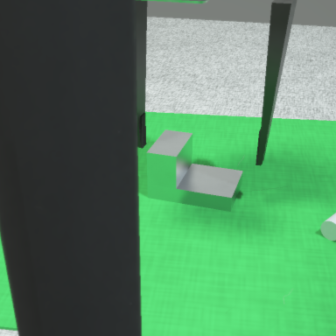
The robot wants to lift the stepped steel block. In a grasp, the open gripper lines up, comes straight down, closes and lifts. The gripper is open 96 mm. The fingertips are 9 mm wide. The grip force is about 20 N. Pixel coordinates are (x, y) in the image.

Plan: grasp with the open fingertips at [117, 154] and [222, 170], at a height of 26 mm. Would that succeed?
Yes
